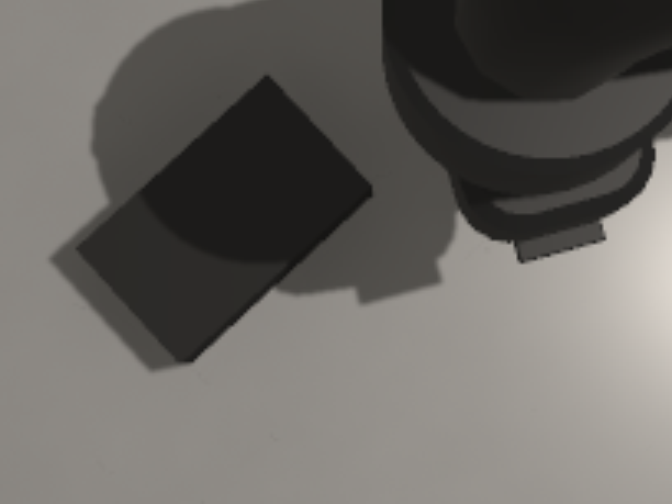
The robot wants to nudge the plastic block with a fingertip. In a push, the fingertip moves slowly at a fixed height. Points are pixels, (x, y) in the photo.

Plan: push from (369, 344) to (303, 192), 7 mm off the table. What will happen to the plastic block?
It slides, and turns counterclockwise by about 30° (seen from above).
